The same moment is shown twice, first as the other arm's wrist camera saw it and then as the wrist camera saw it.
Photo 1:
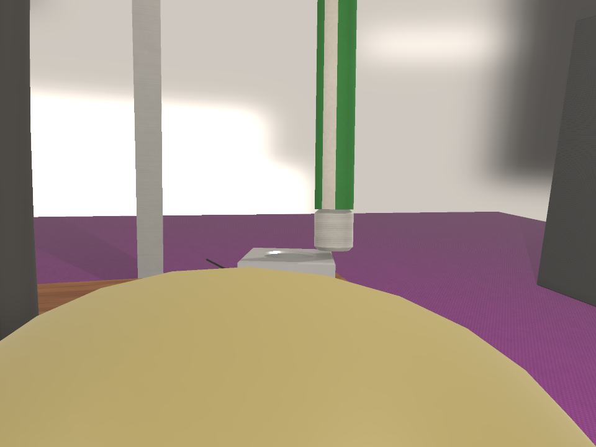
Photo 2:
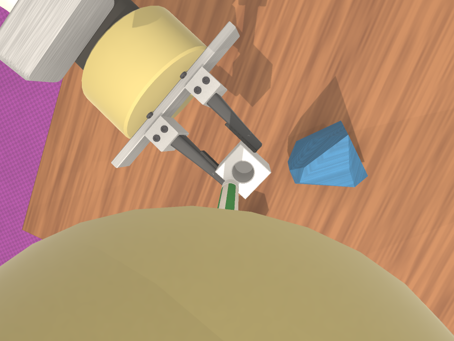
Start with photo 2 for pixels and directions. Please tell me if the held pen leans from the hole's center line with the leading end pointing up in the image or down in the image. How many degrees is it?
1° up
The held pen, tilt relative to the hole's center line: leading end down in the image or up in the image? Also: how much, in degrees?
1° up
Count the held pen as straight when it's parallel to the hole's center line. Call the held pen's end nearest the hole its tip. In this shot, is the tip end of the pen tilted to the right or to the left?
It's tilted to the left.
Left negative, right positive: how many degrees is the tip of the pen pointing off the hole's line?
-2°
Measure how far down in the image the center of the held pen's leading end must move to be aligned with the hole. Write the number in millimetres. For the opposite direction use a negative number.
-9.0
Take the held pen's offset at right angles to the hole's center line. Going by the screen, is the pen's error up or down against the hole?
The error is down on the screen.
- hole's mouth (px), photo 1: [288, 254]
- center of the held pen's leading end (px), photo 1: [333, 249]
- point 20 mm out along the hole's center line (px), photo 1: [290, 177]
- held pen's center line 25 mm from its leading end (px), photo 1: [334, 154]
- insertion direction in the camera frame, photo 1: [-0.02, 1.00, 0.07]
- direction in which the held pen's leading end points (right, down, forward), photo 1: [-0.01, 1.00, 0.03]
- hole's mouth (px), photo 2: [242, 172]
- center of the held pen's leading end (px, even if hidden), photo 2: [230, 186]
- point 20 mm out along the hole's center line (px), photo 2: [241, 179]
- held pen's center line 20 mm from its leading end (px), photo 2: [229, 196]
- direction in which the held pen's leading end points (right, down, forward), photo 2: [0.04, -0.21, 0.98]
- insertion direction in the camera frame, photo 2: [0.08, -0.19, 0.98]
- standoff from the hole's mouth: 1.4 mm
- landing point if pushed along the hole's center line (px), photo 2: [230, 186]
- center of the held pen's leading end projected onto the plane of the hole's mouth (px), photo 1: [333, 255]
